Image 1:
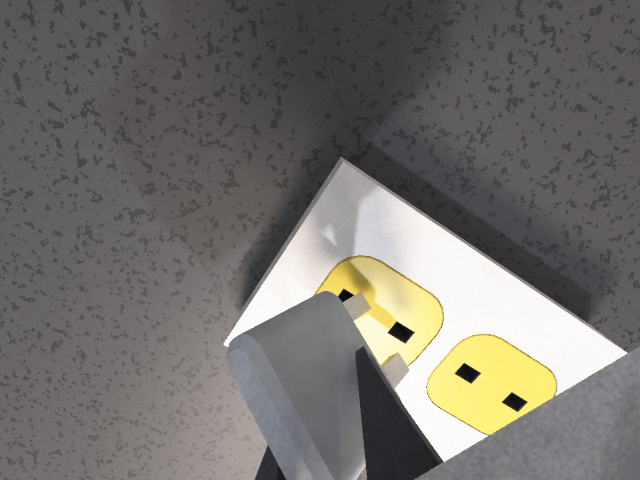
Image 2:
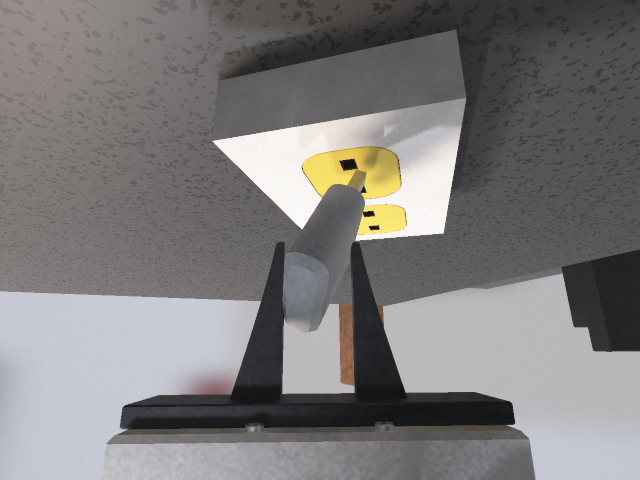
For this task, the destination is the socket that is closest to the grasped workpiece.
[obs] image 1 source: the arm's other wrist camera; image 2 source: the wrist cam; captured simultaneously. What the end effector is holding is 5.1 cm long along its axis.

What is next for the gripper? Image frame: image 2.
Tilt the grasped workpiece's tail end 20 degrees to the right and 28 degrees further from the camera, pivoting on its tip. Twist it 16 degrees anticlockwise, as seen from its tail end. Move the grasped workpiece 1 mm nearer to the camera. Then guide it straight in.
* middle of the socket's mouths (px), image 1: [375, 316]
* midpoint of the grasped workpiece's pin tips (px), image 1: [381, 331]
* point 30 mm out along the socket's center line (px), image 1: [388, 372]
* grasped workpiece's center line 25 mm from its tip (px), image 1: [338, 368]
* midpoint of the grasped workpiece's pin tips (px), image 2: [355, 199]
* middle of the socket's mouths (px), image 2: [354, 178]
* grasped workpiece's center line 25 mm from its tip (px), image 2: [331, 243]
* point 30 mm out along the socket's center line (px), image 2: [357, 252]
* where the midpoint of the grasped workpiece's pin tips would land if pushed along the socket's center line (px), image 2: [354, 179]
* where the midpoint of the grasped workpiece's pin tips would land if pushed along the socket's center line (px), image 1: [377, 318]
